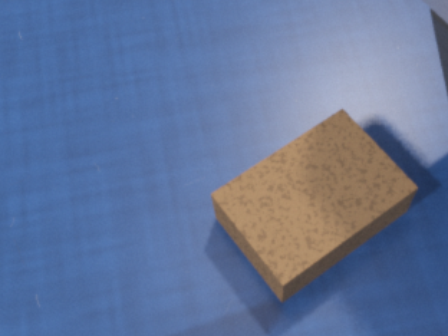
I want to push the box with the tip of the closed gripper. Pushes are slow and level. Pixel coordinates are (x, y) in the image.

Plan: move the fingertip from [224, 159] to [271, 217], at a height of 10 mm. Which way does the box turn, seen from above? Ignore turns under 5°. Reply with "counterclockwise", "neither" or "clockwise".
counterclockwise
